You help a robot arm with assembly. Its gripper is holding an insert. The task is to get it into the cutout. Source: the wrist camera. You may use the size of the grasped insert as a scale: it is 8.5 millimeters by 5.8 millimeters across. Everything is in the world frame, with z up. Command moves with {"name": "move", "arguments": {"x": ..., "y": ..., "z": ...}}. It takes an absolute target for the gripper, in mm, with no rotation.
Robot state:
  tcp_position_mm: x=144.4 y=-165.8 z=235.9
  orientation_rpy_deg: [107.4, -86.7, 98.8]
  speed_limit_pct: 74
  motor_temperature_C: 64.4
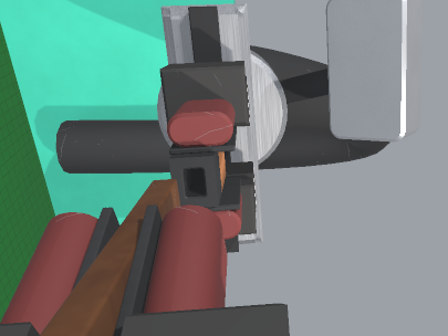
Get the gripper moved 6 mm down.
{"name": "move", "arguments": {"x": 144.4, "y": -165.8, "z": 229.9}}
